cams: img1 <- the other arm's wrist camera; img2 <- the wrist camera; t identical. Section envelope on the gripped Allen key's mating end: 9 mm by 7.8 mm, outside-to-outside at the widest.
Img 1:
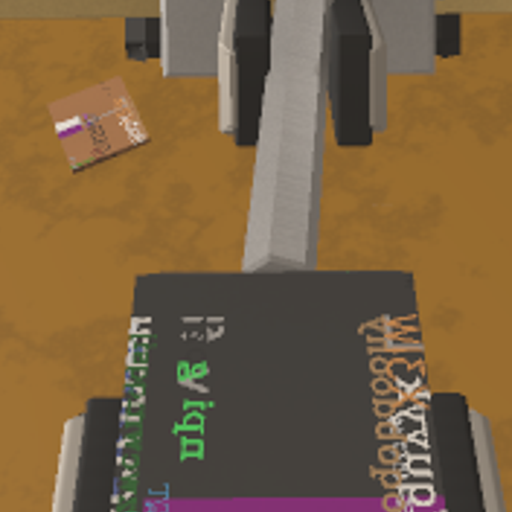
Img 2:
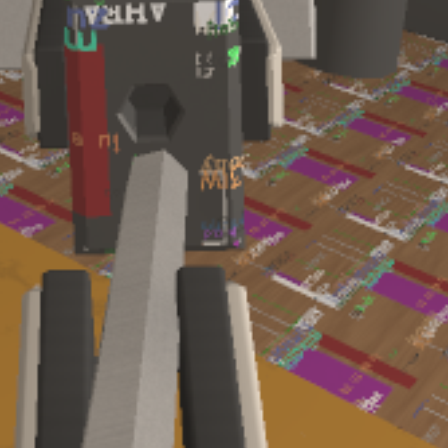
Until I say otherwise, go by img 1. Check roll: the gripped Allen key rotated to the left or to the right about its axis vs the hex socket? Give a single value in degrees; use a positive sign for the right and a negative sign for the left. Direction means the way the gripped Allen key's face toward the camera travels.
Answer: 15.1

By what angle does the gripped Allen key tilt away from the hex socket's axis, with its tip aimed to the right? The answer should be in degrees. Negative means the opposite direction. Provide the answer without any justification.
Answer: -5.5

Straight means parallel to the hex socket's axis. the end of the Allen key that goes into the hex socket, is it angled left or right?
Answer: left

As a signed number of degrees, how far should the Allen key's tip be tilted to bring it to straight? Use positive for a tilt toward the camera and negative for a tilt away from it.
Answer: +2.6°

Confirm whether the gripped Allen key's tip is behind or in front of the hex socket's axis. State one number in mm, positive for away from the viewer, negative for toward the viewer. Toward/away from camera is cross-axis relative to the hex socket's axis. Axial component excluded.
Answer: 2.6

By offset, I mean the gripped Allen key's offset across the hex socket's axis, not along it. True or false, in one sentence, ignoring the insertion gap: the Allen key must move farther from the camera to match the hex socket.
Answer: False, it must not move farther from the camera.

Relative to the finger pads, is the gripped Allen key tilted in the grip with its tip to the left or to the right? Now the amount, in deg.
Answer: Left, 5.3 degrees
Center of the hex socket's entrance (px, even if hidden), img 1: (281, 383)
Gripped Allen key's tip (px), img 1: (278, 282)
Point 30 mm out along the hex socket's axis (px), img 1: (277, 177)
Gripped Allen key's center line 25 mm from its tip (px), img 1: (292, 128)
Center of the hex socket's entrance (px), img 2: (151, 113)
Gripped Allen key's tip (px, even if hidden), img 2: (157, 178)
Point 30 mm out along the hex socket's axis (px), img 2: (161, 213)
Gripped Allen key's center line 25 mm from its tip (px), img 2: (146, 270)
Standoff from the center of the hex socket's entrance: 15.5 mm
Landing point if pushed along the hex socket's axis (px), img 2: (152, 129)
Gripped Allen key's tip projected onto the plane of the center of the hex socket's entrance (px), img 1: (280, 399)
